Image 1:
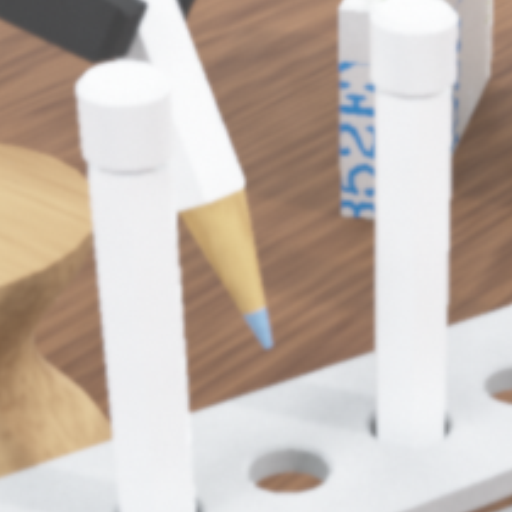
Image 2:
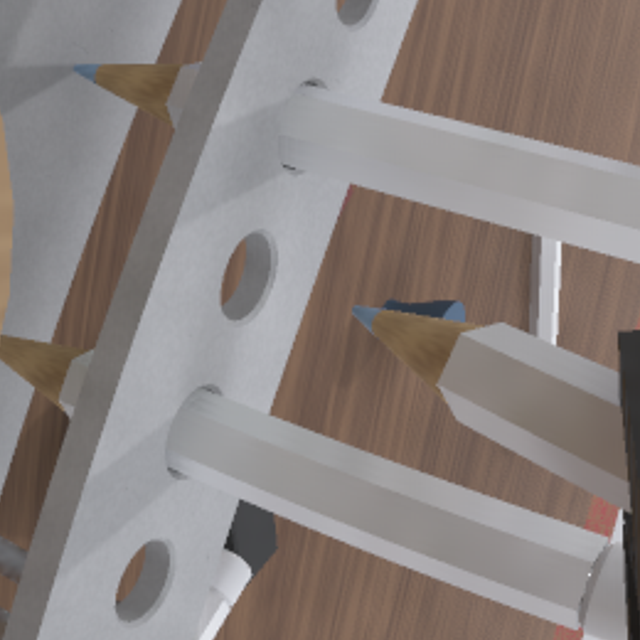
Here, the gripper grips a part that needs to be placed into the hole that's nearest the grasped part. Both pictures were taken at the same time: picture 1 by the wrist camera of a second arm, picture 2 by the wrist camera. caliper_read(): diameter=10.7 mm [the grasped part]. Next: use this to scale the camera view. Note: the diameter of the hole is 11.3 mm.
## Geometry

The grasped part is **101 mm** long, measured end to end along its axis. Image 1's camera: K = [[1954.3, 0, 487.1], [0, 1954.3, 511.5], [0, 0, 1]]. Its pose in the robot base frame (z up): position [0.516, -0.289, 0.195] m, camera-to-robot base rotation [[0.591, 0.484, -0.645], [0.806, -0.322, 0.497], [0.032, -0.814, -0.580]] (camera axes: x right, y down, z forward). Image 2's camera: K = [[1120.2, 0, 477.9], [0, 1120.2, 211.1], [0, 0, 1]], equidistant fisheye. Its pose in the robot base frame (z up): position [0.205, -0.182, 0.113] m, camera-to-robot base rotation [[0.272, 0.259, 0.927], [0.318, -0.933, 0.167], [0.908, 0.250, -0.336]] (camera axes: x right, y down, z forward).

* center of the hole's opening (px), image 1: [288, 468]
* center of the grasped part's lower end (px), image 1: [268, 347]
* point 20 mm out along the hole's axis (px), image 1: [284, 341]
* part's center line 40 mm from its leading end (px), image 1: [155, 57]
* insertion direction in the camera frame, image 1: [-0.03, 0.81, 0.58]
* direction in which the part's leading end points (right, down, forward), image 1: [0.33, 0.90, 0.30]
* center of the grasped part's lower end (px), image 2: [355, 309]
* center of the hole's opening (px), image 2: [250, 278]
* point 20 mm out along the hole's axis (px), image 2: [393, 325]
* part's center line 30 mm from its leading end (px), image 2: [540, 401]
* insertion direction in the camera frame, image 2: [-0.91, -0.25, 0.34]
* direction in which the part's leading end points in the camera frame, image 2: [-0.65, -0.22, 0.72]
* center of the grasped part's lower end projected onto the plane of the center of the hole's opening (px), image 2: [233, 268]
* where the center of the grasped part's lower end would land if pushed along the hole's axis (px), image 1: [272, 452]
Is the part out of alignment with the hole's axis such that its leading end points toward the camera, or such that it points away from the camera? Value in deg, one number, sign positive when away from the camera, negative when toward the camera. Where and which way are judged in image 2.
26
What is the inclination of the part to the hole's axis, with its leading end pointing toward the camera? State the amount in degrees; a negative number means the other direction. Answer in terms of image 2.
-26
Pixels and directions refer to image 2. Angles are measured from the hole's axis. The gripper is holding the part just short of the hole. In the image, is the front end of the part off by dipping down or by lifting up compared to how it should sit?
up
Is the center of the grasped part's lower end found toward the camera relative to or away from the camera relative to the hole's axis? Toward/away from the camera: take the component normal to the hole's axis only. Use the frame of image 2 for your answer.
toward
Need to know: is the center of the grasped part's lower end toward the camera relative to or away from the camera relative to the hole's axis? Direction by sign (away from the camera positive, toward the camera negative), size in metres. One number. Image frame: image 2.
-0.0046
